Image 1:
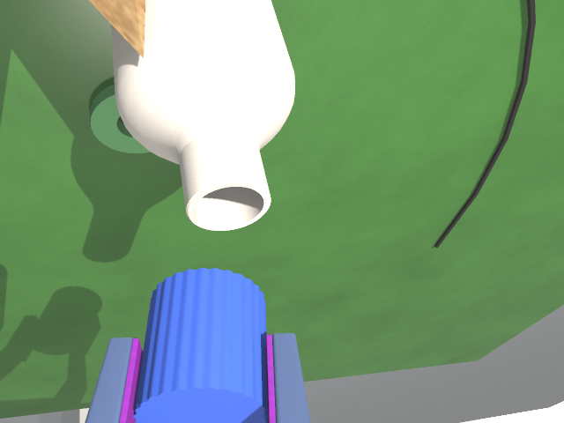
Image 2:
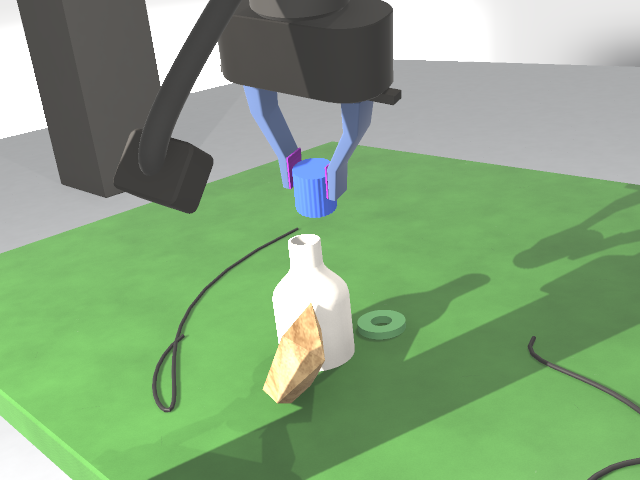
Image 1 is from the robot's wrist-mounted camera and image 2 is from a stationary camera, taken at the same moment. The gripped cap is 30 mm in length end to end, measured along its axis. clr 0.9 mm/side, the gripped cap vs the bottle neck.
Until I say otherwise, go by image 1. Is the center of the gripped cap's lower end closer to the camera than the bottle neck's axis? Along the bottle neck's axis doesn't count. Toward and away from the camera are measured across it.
no

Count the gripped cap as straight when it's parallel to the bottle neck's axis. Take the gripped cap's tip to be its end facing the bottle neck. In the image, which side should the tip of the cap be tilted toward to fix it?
Left

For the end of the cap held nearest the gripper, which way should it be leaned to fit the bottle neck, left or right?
right

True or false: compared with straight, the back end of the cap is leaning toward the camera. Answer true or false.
true

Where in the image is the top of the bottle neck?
(229, 208)

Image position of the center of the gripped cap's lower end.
(208, 303)

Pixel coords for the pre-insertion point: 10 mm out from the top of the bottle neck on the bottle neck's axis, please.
(235, 239)

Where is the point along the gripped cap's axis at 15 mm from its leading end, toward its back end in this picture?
(205, 356)

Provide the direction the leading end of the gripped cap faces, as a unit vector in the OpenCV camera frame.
[-0.05, -0.71, 0.70]

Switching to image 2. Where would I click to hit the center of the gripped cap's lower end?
(316, 206)

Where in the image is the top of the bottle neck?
(304, 239)

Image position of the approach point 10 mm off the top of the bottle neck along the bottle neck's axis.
(302, 226)

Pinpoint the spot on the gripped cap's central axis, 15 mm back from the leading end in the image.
(315, 187)

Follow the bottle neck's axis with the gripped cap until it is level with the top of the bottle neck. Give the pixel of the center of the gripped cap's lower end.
(320, 237)

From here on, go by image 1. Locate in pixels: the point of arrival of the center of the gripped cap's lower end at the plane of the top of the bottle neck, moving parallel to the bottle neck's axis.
(197, 226)
